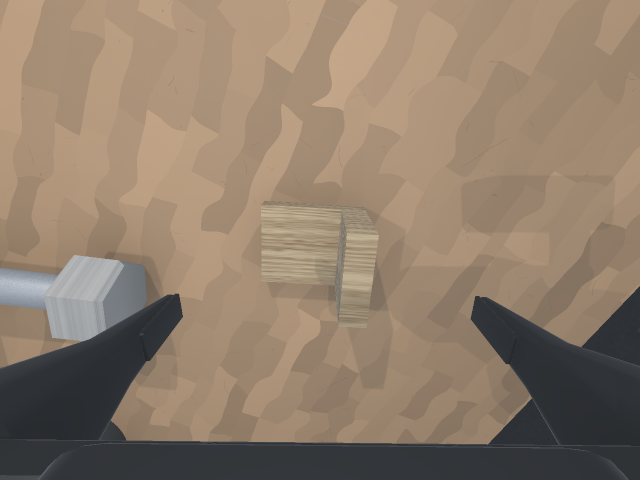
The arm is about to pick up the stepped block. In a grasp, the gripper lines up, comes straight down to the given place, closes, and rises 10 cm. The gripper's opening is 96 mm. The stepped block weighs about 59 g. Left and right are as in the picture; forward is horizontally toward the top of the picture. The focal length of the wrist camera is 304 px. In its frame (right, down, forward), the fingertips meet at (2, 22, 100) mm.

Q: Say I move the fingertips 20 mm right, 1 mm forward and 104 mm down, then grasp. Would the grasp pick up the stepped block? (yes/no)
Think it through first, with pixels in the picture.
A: Open fingertips: (281, 217) and (429, 218)
Their height above the table: 21 mm
Way in: clear.
The fingers overlap it by 42 mm from their tips.
Width at the pads: 16 mm
Once gripped, the pads press on it head-on.
Weight: about 59 g
Center of mass: (330, 253), 30 mm horizontally from the middle of where it's gripped
The pads can hold that.
Answer: yes
